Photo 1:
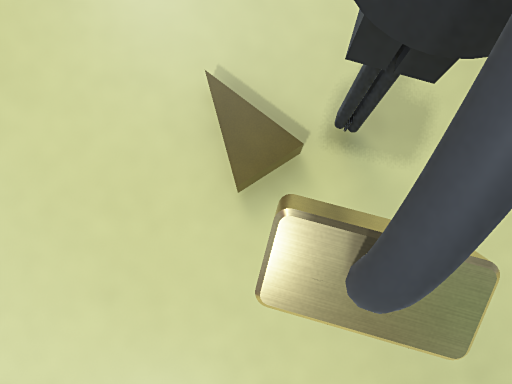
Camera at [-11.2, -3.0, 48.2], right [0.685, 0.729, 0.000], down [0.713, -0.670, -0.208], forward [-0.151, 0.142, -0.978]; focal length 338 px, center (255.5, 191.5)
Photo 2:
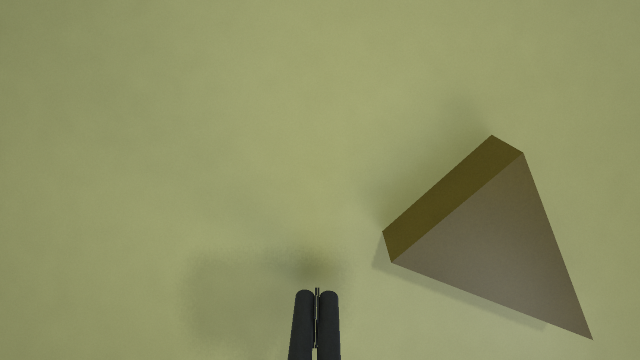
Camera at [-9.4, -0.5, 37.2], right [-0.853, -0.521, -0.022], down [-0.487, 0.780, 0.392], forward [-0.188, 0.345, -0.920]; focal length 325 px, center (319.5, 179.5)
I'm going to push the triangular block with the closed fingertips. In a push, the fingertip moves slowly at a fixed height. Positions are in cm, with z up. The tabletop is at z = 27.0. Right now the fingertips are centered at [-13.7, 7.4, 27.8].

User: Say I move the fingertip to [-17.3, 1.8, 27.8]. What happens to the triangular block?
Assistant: It slides, and turns clockwise by about 20° (seen from above).

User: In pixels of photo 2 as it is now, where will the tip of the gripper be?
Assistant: [493, 238]
